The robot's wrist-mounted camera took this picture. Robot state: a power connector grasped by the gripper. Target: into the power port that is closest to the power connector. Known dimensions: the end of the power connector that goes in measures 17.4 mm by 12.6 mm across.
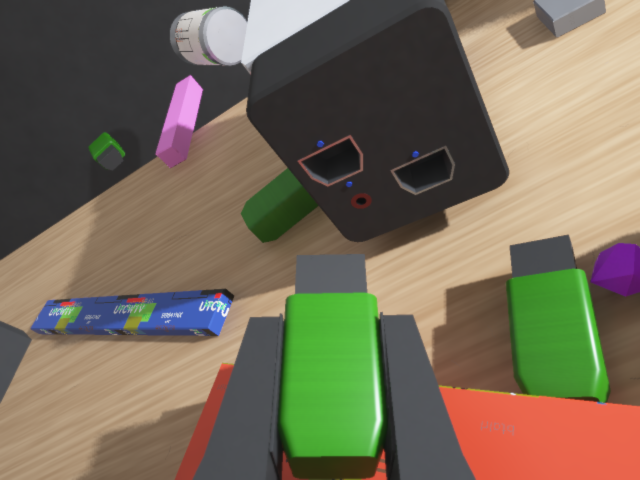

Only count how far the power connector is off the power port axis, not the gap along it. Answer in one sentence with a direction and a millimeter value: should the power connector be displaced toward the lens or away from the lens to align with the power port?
It should be displaced 2.1 mm away from the lens.
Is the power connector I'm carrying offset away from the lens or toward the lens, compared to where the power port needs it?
It's offset toward the lens.
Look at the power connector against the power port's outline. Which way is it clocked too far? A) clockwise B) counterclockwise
A
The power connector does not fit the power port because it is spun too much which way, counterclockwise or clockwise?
clockwise
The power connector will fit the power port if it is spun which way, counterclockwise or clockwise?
counterclockwise
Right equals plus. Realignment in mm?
3.2 mm
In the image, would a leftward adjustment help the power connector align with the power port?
No
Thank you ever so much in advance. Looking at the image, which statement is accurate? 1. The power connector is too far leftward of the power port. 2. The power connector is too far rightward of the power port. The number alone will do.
1
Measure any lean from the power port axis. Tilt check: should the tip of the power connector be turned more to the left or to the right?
left
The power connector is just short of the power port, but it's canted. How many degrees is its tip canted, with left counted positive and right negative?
-2°
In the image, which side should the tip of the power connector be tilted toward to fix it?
Left
